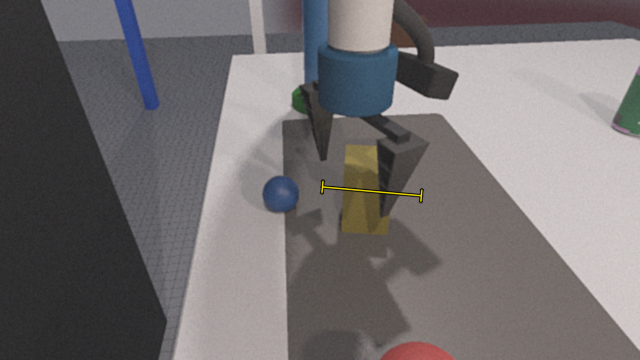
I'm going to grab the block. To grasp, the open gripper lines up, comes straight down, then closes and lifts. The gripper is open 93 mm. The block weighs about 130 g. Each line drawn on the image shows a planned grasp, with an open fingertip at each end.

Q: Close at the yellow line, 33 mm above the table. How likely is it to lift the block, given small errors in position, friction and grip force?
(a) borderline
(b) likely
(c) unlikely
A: b
